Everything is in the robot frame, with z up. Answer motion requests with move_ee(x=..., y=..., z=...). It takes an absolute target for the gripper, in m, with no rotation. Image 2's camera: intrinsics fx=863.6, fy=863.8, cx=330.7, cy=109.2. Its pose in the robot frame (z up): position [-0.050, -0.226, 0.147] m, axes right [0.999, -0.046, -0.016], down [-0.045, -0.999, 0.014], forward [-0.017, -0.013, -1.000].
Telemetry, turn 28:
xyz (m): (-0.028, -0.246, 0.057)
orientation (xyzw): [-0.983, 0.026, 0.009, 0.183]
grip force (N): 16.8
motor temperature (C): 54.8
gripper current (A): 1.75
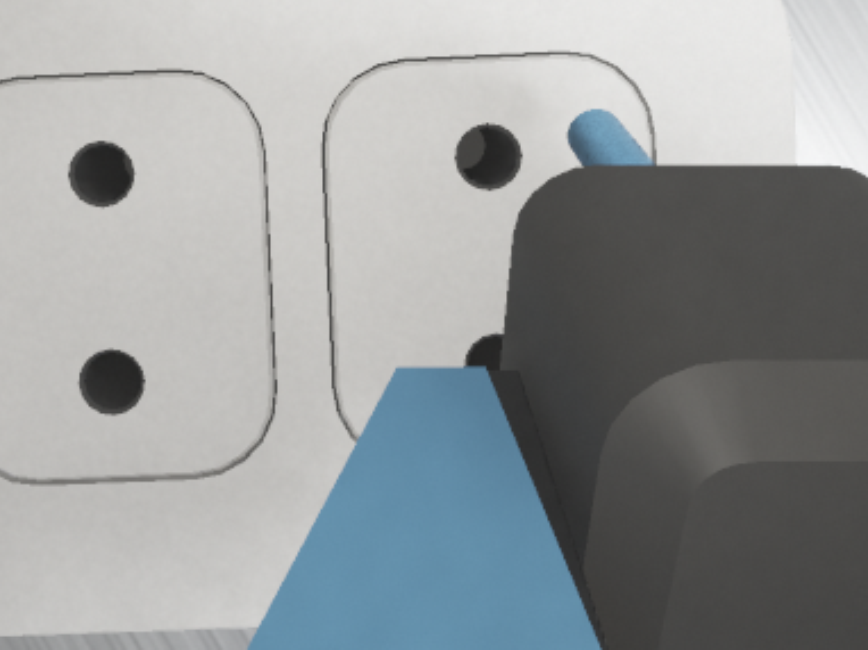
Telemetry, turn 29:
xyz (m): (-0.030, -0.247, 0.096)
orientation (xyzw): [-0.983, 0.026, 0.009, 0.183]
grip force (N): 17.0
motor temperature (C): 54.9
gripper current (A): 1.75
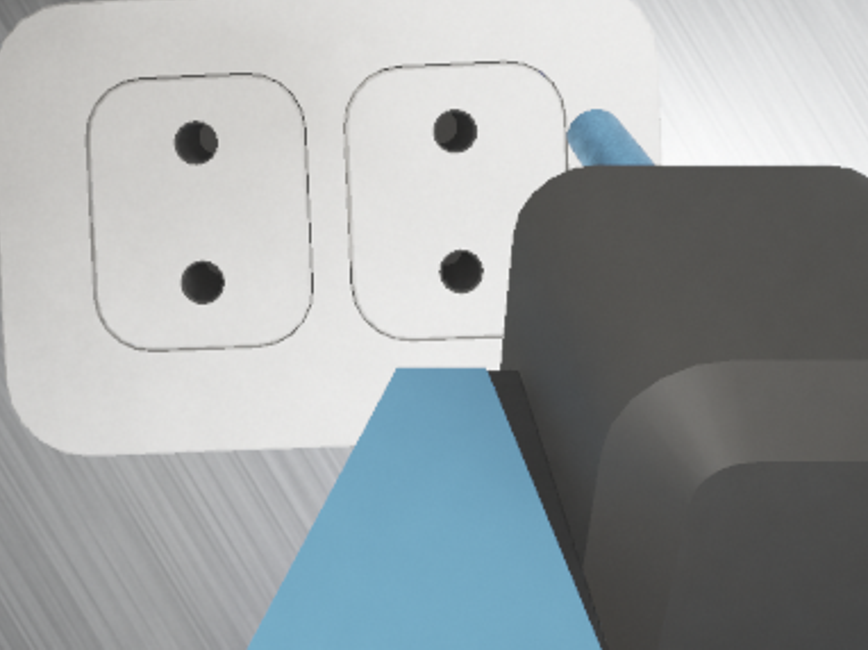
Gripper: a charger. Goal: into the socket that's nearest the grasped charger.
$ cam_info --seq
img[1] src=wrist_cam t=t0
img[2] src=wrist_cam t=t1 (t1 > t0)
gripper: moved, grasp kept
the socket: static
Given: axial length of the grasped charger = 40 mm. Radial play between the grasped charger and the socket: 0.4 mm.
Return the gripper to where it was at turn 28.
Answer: move_ee(x=-0.028, y=-0.246, z=0.057)

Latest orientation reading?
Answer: [-0.983, 0.026, 0.009, 0.183]

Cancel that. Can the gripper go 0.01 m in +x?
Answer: move_ee(x=-0.020, y=-0.247, z=0.096)

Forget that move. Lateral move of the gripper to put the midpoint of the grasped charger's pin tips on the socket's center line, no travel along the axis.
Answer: move_ee(x=-0.035, y=-0.249, z=0.096)
